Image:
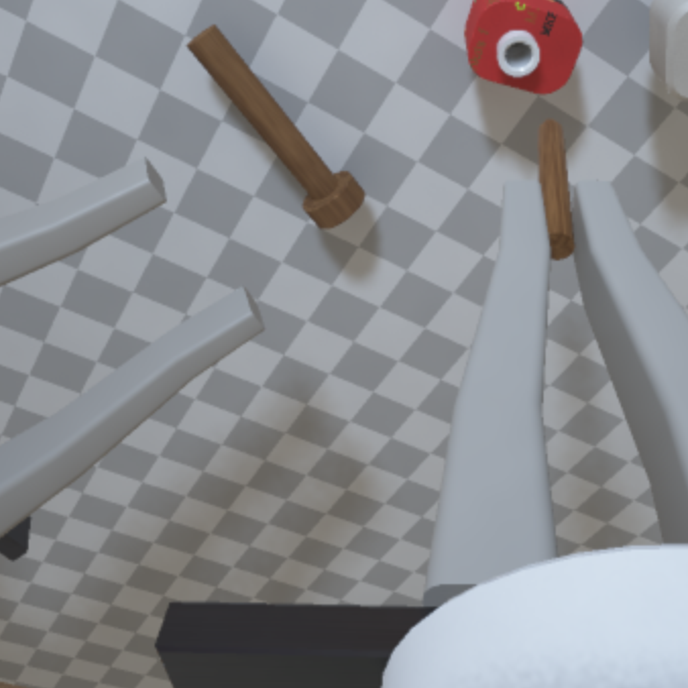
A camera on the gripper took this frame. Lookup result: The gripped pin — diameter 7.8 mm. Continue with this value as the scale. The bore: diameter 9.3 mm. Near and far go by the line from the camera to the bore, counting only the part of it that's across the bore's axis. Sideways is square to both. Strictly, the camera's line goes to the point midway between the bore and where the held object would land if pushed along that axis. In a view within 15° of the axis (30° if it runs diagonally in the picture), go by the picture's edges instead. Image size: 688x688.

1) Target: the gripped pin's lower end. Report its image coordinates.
[549, 125]

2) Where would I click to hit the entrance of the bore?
[518, 56]

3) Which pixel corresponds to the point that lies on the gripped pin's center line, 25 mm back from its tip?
[552, 165]

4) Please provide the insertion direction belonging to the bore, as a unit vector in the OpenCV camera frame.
[-0.04, -0.54, 0.84]

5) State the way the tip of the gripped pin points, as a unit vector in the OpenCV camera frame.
[0.08, -0.55, 0.83]

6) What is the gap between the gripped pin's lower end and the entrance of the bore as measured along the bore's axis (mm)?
39.5 mm

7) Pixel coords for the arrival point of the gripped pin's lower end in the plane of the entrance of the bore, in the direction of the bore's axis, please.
[532, 77]

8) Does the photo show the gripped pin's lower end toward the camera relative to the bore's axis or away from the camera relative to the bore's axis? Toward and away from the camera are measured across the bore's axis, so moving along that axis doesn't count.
away

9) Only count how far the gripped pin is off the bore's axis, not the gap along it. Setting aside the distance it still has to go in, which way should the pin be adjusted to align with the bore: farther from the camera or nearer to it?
Nearer

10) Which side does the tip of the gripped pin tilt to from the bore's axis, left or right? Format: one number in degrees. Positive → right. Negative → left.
+7

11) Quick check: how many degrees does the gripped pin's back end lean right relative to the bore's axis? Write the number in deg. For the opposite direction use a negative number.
-7
